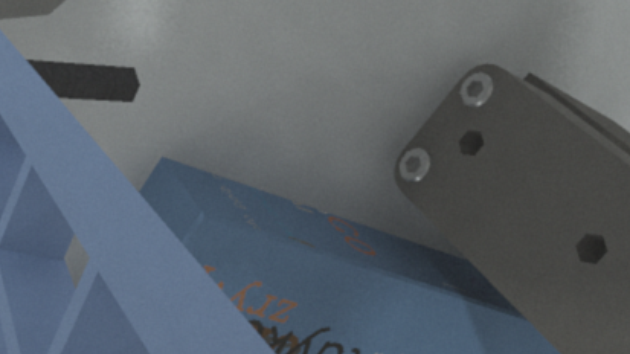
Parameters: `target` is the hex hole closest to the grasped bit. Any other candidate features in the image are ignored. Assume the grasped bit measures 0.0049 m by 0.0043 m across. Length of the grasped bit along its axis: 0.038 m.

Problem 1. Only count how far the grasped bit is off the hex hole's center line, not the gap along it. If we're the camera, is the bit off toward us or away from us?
away from us
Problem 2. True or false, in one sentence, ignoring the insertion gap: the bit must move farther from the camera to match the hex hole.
False, it must not move farther from the camera.
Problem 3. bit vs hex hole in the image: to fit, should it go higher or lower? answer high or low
high
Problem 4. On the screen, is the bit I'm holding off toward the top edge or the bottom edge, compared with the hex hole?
bottom
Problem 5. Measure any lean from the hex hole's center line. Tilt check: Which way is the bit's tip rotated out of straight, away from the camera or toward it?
The tip is rotated 6° away from the camera.
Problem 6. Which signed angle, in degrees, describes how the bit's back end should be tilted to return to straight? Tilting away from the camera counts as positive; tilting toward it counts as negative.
+6°
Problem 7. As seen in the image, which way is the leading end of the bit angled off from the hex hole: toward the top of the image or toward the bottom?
top
